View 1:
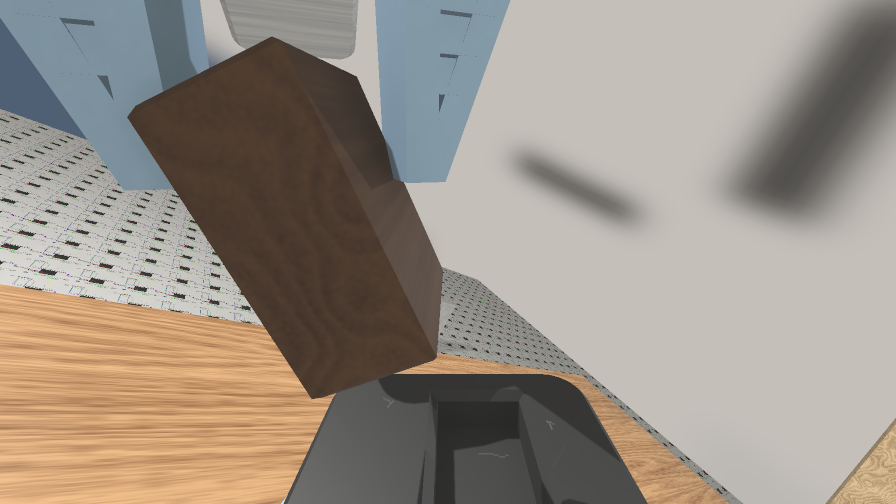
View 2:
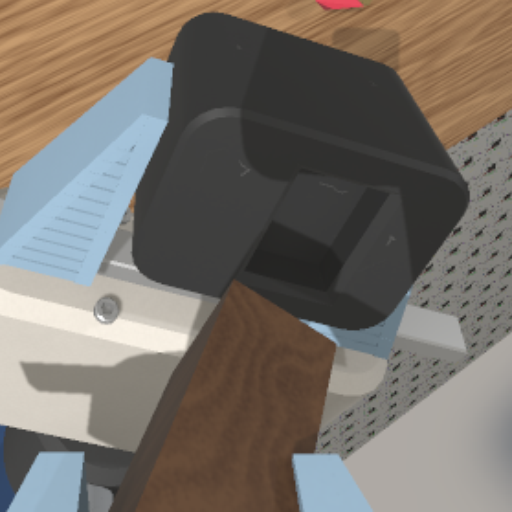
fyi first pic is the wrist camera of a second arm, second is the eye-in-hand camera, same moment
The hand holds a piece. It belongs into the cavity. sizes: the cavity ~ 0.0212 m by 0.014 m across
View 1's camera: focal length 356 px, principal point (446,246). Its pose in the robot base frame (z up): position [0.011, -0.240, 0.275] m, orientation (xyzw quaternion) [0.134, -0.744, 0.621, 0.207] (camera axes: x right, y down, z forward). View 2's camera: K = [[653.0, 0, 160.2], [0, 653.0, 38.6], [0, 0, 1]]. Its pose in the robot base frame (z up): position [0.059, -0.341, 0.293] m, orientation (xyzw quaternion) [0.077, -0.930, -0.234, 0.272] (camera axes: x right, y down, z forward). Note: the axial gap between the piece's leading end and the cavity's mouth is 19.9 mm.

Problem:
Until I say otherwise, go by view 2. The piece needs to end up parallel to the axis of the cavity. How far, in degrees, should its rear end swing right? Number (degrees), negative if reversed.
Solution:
21
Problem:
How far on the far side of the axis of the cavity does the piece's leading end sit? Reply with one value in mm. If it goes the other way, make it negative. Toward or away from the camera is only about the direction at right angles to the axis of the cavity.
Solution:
-3.6
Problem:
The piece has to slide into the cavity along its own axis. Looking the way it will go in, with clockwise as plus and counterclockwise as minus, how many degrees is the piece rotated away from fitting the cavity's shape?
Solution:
+2°
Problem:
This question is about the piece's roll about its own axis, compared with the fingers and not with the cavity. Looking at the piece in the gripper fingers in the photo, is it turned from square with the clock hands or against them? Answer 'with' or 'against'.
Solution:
with
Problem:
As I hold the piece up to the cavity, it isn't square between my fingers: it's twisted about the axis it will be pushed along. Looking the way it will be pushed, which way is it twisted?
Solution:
Clockwise
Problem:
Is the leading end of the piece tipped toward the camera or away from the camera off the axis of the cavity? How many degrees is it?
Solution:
9° away
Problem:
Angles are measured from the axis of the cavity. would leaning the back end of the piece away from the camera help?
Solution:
yes
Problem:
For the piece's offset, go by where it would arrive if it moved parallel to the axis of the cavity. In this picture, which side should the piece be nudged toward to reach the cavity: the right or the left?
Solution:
It should be nudged toward the right.
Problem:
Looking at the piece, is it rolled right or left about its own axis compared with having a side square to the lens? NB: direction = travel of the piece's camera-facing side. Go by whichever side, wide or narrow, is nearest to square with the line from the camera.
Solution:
right
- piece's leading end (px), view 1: (392,325)
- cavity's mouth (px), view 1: (484,443)
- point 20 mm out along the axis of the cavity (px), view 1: (488,313)
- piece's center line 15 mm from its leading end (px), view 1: (333,212)
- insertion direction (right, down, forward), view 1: [0.00, 0.97, 0.25]
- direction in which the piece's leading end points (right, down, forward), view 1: [0.38, 0.88, 0.30]
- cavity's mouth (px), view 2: (316,240)
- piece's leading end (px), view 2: (249,355)
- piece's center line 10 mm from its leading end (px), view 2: (224,428)
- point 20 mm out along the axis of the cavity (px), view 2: (350,361)
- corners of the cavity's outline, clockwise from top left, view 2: (302,174), (393,199), (328,298), (244,277)
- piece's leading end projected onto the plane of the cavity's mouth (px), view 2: (233,235)
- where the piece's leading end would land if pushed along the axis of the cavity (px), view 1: (398,461)
